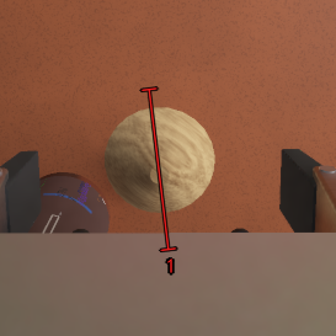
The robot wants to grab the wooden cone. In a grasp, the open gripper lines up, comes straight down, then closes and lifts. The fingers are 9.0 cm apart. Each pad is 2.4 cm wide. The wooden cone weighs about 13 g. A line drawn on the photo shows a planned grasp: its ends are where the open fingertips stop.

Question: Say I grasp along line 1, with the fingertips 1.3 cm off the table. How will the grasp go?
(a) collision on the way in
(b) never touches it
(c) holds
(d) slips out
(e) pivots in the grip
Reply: d
